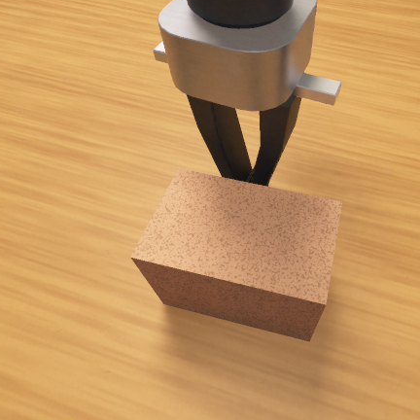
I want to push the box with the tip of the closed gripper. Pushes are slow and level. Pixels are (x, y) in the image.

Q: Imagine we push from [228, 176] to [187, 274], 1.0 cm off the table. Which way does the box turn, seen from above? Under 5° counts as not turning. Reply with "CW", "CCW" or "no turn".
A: CCW

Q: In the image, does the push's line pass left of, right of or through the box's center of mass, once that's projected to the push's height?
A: Left of it

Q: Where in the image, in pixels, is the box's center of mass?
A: [245, 257]

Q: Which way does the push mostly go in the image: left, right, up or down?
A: down
